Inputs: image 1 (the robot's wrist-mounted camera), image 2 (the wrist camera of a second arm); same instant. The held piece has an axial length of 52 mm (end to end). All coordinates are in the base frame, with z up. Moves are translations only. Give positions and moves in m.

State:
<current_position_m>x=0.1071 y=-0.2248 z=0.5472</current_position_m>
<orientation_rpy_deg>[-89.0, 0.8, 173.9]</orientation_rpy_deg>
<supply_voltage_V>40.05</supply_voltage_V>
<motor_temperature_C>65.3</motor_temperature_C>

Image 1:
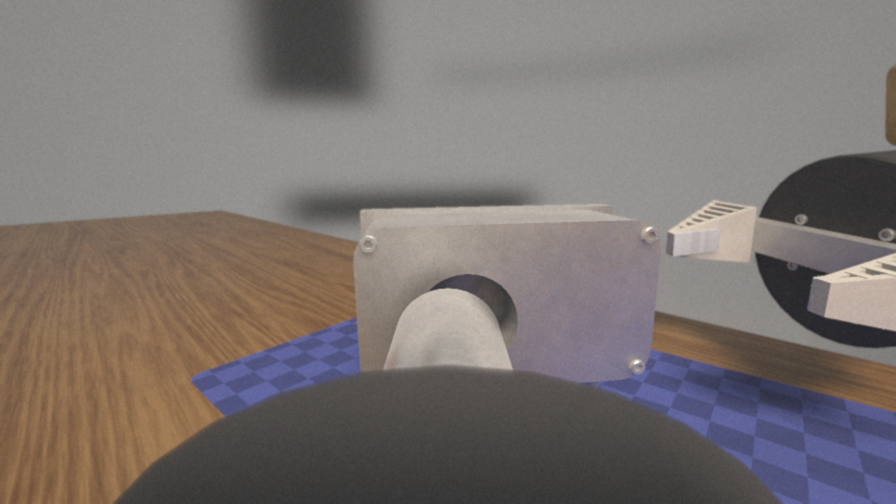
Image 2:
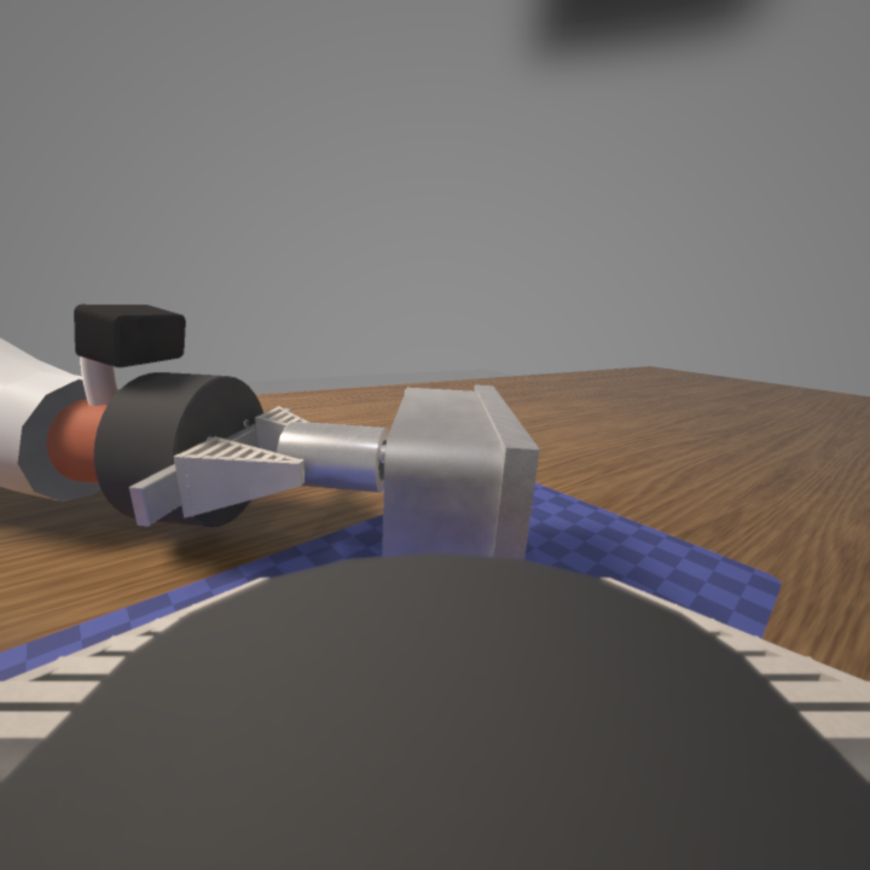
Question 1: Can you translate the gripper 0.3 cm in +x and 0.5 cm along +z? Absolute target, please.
x=0.1101 y=-0.2248 z=0.5522
